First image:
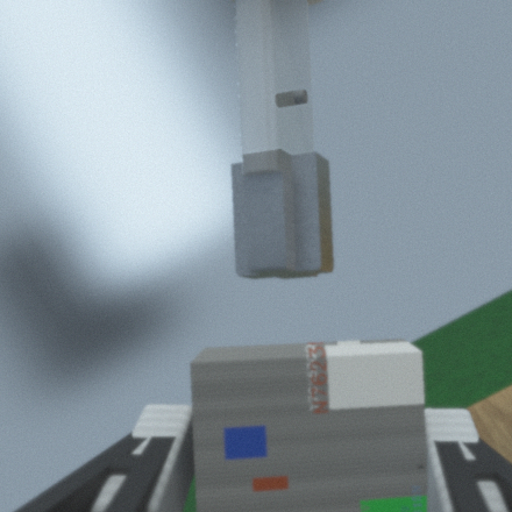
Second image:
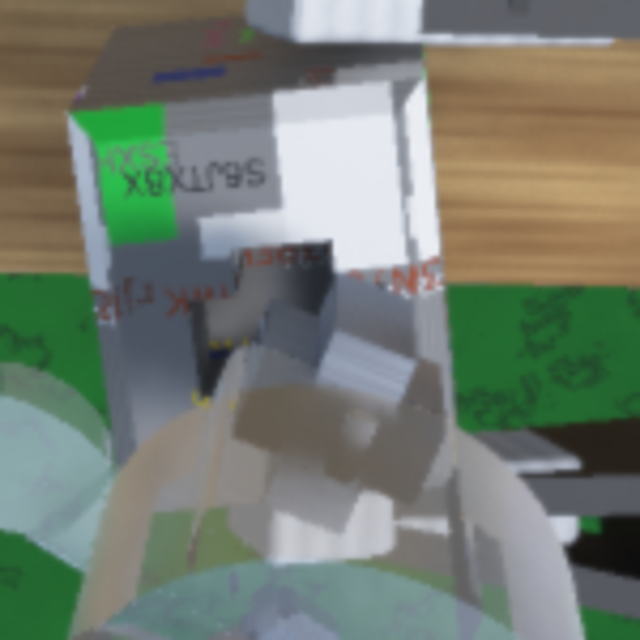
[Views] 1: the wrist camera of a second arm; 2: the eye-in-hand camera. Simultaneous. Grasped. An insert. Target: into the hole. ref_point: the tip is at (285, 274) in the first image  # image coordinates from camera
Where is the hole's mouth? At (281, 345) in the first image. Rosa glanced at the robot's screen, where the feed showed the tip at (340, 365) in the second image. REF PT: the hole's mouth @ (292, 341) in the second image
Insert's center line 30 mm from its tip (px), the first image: (275, 66)
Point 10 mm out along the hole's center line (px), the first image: (278, 278)
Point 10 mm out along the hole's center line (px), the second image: (287, 379)
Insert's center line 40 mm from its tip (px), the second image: (336, 560)
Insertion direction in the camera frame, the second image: [0.01, -0.38, 0.93]
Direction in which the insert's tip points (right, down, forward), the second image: [0.00, -0.38, 0.93]
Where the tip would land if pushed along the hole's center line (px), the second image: (343, 326)
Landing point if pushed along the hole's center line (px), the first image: (288, 344)
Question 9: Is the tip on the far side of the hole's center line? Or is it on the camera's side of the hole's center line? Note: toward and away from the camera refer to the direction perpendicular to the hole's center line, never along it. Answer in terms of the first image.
Camera's side
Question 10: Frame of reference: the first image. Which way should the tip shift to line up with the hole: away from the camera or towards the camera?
Away
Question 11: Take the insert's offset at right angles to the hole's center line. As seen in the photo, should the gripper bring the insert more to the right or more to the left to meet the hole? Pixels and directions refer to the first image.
It should bring it more to the left.
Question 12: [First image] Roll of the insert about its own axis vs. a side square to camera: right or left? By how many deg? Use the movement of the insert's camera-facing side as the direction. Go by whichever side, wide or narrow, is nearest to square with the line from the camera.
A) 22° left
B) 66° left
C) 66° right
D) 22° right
A
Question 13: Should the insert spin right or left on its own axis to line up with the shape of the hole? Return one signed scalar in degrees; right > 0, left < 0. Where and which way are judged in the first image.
28
